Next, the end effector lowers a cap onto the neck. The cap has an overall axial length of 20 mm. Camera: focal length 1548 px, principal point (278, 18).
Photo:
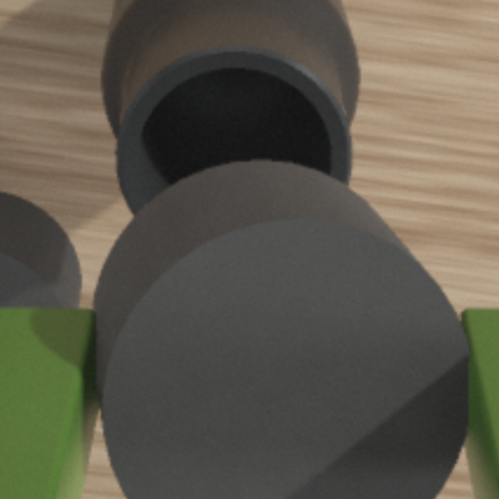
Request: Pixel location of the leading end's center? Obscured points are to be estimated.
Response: (254, 318)
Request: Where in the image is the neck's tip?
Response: (234, 160)
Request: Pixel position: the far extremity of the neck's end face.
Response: (240, 264)
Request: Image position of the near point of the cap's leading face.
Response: (242, 160)
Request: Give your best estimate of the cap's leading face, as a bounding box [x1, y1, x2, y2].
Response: [91, 160, 411, 471]
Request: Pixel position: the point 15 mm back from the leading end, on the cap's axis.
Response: (280, 378)
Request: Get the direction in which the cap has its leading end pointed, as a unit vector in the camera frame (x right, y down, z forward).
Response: [-0.16, -0.14, 0.98]
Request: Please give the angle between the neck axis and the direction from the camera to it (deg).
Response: 22
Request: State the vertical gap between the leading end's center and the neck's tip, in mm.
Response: 24
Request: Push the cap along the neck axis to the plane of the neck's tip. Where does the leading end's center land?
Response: (247, 214)
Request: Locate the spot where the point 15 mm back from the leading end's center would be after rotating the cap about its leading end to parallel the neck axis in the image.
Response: (259, 402)
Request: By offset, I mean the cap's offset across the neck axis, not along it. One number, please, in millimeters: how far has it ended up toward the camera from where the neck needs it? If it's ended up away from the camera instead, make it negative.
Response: -6 mm
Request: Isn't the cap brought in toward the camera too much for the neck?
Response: No
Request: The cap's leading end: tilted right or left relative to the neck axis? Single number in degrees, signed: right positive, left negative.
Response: -7
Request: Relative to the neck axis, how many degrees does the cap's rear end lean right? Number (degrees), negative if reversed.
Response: 7
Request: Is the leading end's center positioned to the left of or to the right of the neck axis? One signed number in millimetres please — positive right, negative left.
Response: 1
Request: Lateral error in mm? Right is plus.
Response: 1 mm
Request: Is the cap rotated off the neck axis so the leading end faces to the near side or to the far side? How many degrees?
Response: 8° to the far side
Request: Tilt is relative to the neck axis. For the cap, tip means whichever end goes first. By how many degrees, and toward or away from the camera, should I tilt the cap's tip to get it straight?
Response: 8 degrees, toward the camera.
